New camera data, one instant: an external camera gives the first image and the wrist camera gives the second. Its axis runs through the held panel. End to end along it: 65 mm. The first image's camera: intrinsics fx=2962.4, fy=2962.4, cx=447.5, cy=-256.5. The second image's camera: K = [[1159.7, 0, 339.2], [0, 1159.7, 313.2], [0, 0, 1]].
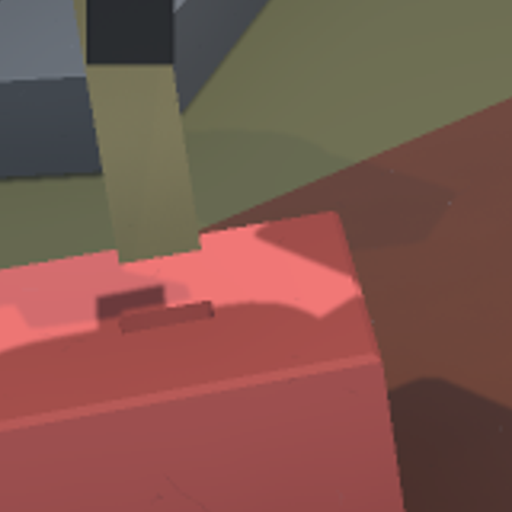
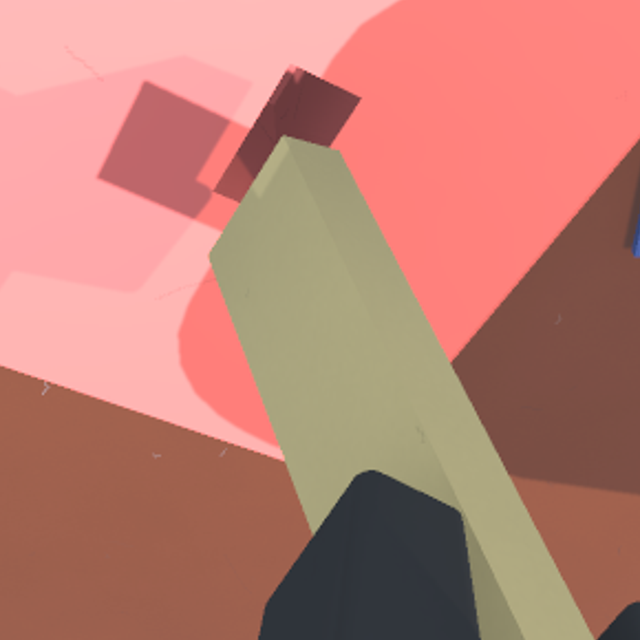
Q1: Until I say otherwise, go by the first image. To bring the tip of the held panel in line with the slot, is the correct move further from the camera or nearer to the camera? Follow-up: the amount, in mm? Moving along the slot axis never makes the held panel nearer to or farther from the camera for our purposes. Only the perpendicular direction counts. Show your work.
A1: The first image: tip at (159, 247), slot at (166, 316)
The second image: tip at (271, 202), slot at (285, 145)
Let g be the gap along the axis, d the offset away from the first image's camera, and s the offset to the right in the first image
s ≈ 0.7 mm
In the first image it looks 13.4 mm out along the axis: 0.92 g + 0.38 d = 13.4
In the second image it looks -1.8 mm across the axis (right is positive): -0.85 d + 0.52 s = -1.8
Solving: g = 13.5 mm, d = 2.5 mm
So: 2.5 mm nearer
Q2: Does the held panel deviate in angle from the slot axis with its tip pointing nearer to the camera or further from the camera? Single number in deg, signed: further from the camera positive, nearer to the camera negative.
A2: 17
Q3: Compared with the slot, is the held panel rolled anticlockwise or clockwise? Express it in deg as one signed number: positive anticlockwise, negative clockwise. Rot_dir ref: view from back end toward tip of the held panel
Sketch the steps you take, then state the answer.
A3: Across its tip, its midline runs from (118, 254) to (199, 239)
Matched to the slot, that would run from (118, 254) to (199, 239)
So it's rolled about 0°
So: 0
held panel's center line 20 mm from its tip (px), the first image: (145, 165)
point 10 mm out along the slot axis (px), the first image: (158, 268)
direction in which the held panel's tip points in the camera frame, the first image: [0.08, 0.86, 0.50]
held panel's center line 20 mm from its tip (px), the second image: (337, 350)
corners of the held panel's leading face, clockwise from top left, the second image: (282, 133), (338, 149), (261, 264), (206, 254)
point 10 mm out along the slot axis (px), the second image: (289, 197)
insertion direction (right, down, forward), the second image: [-0.08, -0.65, 0.76]
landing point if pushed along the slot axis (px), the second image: (267, 131)
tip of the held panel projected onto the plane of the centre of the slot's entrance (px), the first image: (169, 311)
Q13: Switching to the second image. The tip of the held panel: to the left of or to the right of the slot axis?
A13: left
